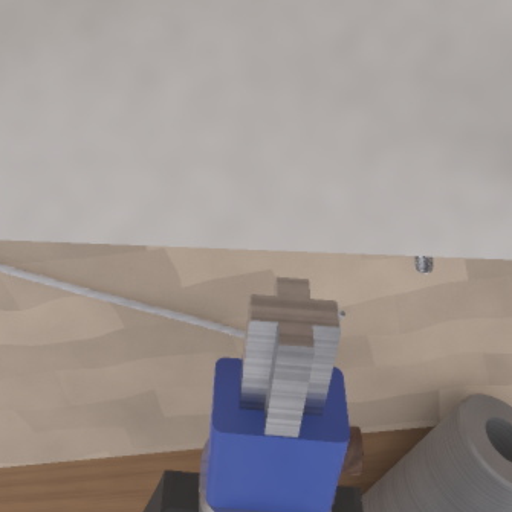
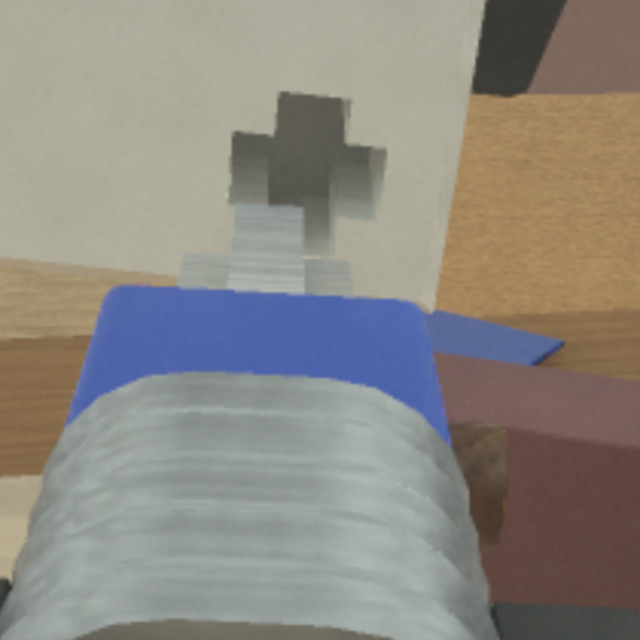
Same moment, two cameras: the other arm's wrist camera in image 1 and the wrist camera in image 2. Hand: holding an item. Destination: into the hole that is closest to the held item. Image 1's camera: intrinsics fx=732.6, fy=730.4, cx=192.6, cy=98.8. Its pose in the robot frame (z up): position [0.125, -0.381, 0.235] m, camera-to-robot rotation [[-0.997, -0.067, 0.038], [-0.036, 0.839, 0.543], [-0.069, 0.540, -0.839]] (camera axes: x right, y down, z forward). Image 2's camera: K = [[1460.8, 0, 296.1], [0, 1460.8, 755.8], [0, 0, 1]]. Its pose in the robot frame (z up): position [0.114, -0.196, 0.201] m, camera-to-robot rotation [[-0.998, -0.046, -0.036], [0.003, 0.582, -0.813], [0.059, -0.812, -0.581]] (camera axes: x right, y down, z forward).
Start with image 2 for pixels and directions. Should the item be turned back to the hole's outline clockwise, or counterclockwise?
clockwise
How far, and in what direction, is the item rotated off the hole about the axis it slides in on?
3.0 degrees counterclockwise
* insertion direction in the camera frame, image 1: [0.03, -0.83, -0.56]
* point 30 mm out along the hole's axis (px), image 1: (318, 313)
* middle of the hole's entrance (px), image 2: (306, 177)
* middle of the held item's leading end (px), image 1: (294, 310)
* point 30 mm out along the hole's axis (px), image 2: (309, 289)
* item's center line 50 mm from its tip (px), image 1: (262, 503)
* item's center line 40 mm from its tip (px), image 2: (254, 546)
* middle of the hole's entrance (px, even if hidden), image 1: (353, 135)
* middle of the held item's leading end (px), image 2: (265, 287)
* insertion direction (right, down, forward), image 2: [0.00, -0.60, 0.80]
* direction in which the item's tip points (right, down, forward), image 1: [0.03, -0.83, -0.56]
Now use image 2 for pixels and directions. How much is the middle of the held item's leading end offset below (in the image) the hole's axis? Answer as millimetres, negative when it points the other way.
0
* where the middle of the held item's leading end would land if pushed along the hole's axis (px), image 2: (270, 176)
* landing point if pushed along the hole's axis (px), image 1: (324, 132)
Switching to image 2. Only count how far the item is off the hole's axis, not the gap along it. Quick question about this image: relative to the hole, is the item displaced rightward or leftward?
It's displaced leftward.
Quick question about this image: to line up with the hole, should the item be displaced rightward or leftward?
It should be displaced rightward.
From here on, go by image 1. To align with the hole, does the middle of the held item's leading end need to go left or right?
right
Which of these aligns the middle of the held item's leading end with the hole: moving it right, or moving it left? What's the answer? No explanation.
right
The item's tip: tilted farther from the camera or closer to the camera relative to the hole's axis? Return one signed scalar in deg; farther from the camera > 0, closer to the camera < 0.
0.0
